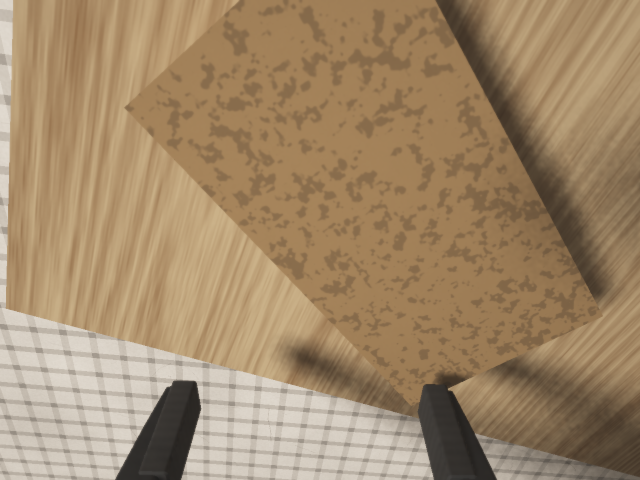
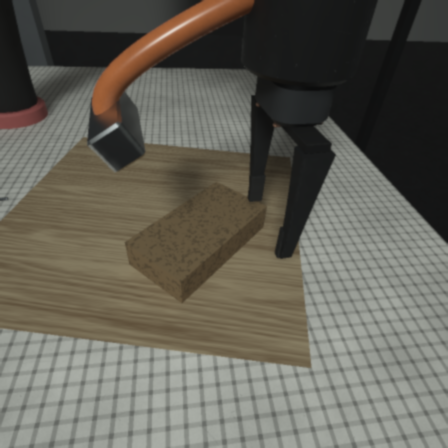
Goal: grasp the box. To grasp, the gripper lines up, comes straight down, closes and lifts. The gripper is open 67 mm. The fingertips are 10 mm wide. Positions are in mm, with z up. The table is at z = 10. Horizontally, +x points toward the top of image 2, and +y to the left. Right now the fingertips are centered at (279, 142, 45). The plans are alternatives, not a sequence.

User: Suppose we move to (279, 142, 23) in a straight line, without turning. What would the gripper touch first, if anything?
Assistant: The box

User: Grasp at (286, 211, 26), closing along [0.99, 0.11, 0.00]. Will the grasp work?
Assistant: No
